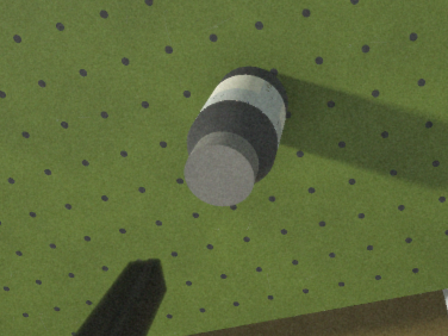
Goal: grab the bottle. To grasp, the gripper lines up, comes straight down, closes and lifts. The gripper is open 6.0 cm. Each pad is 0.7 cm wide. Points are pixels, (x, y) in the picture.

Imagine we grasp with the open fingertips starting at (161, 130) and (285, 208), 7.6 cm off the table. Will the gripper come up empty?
No
